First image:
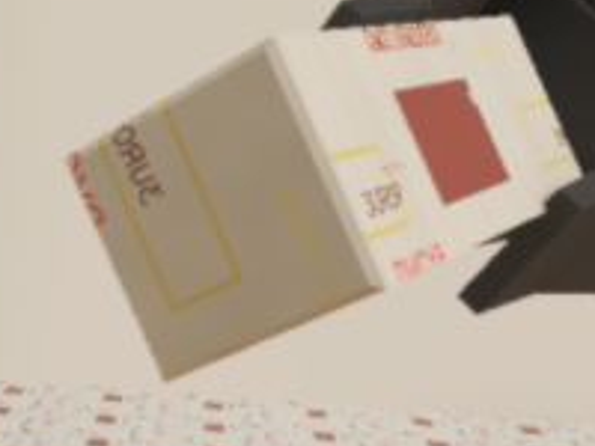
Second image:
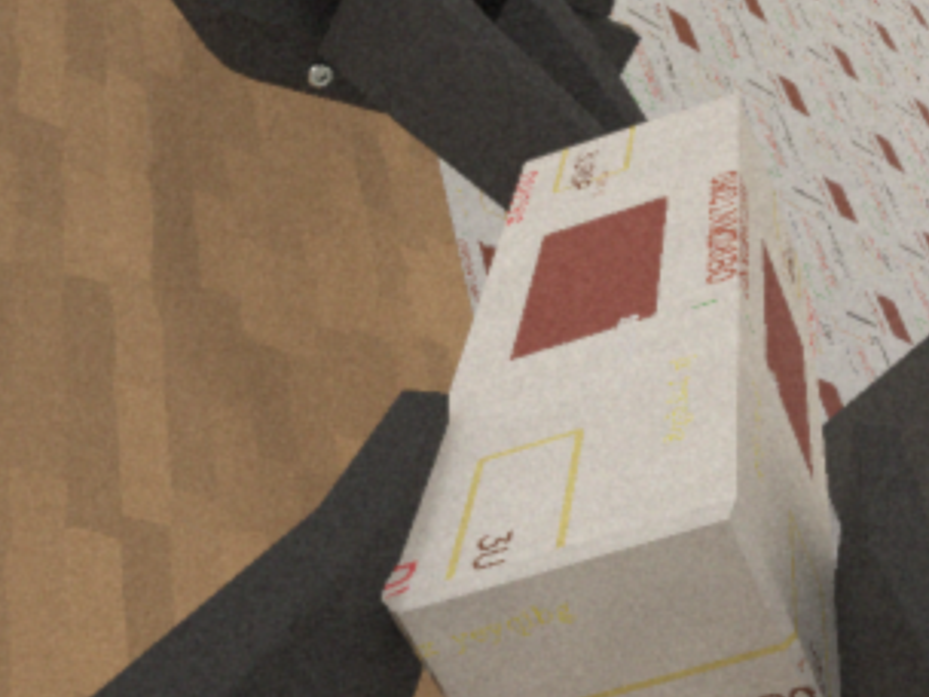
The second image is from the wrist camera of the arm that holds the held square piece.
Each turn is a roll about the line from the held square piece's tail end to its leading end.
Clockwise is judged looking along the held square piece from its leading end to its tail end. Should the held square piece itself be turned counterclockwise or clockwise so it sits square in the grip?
counterclockwise
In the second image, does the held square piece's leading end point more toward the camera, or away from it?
away
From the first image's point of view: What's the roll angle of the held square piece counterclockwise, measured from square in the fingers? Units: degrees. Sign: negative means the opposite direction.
-24
